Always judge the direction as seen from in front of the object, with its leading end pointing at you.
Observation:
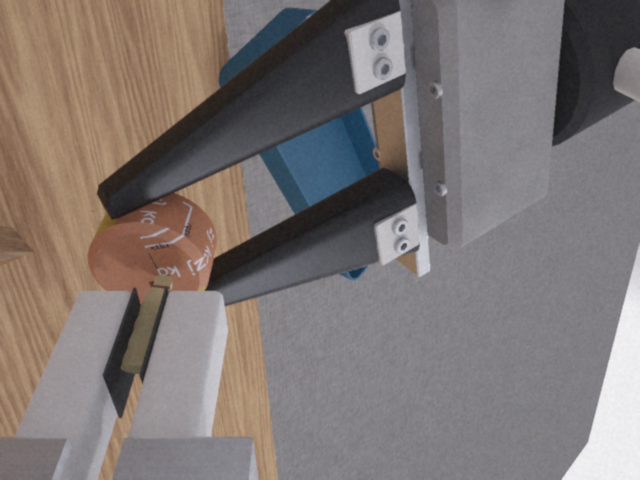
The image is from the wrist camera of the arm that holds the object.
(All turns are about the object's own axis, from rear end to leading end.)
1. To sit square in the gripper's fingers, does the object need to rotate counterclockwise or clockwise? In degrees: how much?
Clockwise, 9°
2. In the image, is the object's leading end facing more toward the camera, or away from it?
Away
